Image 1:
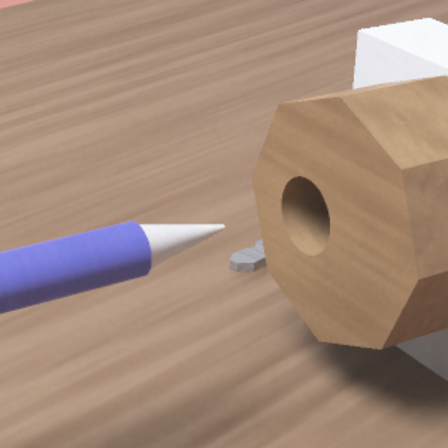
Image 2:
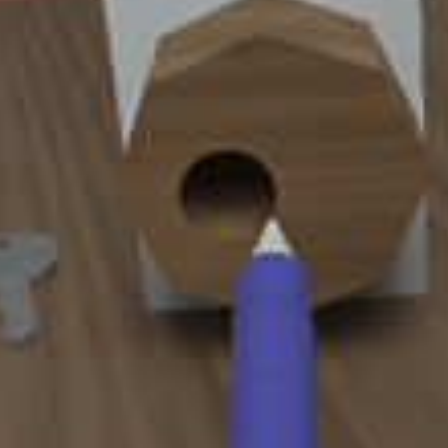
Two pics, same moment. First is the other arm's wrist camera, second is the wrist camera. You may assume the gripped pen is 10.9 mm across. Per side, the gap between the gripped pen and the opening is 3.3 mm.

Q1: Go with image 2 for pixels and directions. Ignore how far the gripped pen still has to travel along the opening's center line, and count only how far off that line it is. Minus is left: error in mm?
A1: 8 mm
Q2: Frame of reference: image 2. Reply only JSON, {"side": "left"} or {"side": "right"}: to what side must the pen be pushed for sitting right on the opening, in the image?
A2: {"side": "left"}
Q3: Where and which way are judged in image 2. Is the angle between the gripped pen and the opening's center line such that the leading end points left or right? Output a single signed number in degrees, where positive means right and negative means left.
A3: 0
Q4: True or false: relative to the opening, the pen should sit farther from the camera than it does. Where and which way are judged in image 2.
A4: True
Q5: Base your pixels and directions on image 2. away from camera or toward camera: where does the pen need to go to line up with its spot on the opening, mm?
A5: away from camera, 8 mm
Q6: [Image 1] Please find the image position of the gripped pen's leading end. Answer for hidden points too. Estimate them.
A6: [223, 227]
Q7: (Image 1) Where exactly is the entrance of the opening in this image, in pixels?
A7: [305, 215]
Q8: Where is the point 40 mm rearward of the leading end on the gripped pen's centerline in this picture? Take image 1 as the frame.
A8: [43, 272]
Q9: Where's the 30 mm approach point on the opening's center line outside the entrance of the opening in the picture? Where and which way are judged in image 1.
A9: [188, 245]
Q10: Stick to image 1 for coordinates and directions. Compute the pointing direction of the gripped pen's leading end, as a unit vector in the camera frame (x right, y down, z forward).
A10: [0.83, -0.21, 0.51]
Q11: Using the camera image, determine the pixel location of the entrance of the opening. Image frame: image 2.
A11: [227, 194]
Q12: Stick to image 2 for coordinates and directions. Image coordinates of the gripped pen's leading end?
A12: [272, 223]
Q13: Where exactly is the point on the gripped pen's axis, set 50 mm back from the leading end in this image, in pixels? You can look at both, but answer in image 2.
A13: [272, 403]
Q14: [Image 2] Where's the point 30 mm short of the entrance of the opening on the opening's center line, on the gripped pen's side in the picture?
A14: [222, 274]
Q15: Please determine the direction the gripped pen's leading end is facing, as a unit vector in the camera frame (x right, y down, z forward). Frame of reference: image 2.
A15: [0.00, -0.63, 0.78]
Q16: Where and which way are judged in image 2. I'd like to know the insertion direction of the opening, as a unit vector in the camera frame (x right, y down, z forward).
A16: [0.00, -0.63, 0.78]
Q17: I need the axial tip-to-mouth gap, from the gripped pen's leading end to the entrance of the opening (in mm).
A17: 27 mm
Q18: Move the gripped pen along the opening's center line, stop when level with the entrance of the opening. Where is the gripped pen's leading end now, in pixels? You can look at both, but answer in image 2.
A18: [272, 154]
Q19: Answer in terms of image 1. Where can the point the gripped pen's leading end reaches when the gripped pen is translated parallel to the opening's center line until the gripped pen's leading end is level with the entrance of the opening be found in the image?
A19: [332, 200]
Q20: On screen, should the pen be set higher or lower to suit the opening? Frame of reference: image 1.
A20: lower
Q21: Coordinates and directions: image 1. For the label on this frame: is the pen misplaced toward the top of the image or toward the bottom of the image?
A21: Top
